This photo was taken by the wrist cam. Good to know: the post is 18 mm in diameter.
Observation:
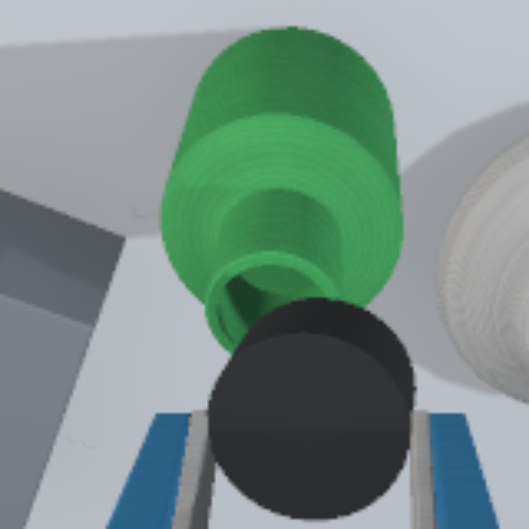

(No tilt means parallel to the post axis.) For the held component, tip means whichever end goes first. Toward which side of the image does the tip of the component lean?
Right
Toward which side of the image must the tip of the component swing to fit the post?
Left
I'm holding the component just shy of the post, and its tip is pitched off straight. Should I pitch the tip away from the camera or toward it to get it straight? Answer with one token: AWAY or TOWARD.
TOWARD
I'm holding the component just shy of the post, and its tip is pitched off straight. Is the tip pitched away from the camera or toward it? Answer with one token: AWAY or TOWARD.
AWAY
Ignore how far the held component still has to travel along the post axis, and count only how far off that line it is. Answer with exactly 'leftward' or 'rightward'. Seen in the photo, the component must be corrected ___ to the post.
leftward
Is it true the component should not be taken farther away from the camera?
Yes
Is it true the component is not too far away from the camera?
No
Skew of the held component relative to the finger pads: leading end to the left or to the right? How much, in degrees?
5 deg right
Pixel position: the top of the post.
(273,314)
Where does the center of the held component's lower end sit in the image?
(323,386)
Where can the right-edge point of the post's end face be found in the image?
(342,319)
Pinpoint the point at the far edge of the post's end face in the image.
(270,369)
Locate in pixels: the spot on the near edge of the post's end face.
(276,253)
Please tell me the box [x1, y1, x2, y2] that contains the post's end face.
[204, 253, 341, 369]
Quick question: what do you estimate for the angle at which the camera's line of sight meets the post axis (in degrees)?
33
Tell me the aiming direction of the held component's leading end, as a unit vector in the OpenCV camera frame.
[0.09, -0.42, 0.90]
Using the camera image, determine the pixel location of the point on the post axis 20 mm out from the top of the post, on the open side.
(263,408)
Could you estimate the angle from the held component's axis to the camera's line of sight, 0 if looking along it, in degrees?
23
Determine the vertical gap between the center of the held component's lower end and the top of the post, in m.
0.0122
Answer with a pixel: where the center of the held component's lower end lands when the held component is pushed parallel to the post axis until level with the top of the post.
(324,331)
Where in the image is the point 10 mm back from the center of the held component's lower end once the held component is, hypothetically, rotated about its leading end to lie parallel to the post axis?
(321,438)
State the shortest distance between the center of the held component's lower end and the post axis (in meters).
0.0072
